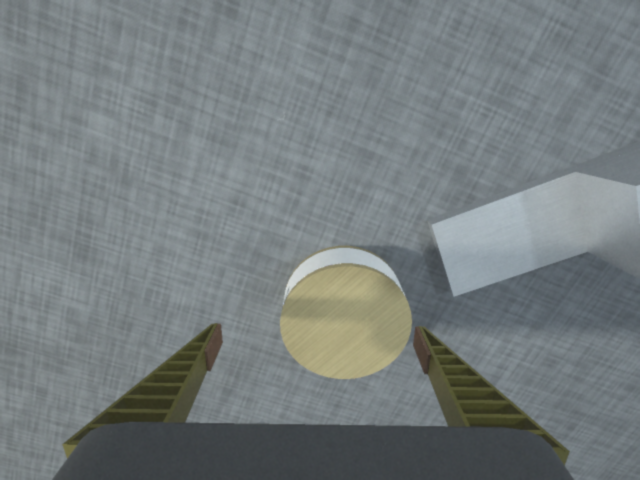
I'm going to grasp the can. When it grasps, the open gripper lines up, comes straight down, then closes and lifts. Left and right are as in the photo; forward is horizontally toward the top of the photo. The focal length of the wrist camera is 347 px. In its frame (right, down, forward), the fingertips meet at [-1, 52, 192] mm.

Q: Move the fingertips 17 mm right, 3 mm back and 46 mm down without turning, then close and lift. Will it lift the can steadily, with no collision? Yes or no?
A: Yes

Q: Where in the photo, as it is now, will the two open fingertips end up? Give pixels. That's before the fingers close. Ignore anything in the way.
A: [265, 297] and [421, 299]

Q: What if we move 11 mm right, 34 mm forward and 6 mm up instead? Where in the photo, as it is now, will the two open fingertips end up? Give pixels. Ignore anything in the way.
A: [234, 282] and [444, 285]

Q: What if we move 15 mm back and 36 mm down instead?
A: [239, 319] and [398, 321]
